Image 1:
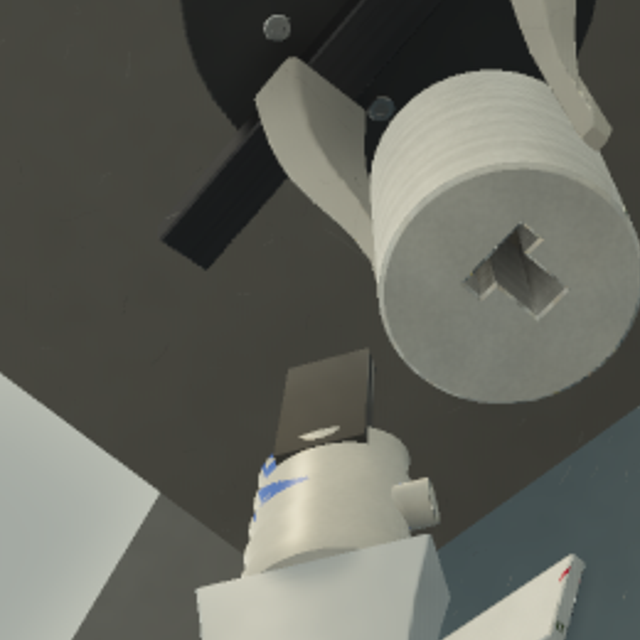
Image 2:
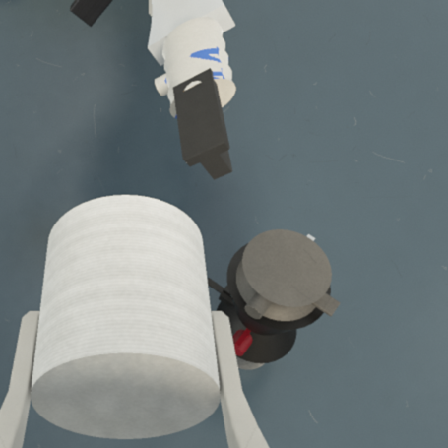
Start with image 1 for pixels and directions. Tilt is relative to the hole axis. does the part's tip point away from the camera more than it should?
yes
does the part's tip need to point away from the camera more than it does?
no
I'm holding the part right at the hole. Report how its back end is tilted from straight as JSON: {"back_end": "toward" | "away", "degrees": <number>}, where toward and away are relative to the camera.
{"back_end": "toward", "degrees": 6}
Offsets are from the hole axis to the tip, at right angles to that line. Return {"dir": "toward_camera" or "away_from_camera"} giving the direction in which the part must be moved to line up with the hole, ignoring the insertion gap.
{"dir": "toward_camera"}
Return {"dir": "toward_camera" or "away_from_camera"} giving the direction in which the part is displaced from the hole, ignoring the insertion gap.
{"dir": "away_from_camera"}
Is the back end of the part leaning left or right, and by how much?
Left, 2°
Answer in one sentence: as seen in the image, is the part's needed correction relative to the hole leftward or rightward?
Its needed correction is rightward.
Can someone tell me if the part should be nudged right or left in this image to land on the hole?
It should be nudged right.
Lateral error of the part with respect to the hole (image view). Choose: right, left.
Left
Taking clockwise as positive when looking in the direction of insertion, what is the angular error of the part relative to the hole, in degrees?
33°
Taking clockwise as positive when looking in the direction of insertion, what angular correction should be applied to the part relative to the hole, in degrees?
-33°
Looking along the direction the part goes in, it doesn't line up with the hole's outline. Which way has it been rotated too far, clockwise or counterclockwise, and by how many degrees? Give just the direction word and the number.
clockwise 33
